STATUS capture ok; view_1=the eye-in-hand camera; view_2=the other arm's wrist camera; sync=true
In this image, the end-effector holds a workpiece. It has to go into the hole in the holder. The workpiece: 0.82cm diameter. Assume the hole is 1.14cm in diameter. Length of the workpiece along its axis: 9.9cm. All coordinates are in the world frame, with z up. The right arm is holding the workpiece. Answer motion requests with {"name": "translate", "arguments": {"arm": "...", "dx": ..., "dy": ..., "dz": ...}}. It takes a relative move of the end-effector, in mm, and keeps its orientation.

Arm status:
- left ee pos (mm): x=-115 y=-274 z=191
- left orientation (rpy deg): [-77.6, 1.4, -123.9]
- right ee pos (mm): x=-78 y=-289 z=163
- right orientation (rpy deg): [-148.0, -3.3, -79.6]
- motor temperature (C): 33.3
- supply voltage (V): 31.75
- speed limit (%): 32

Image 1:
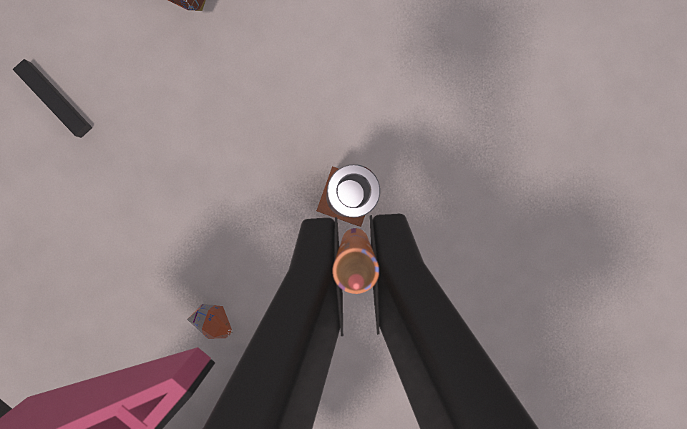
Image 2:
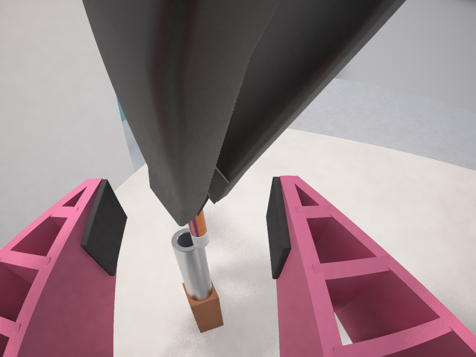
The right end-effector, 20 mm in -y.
{"name": "translate", "arguments": {"arm": "right", "dx": 0, "dy": -20, "dz": 0}}
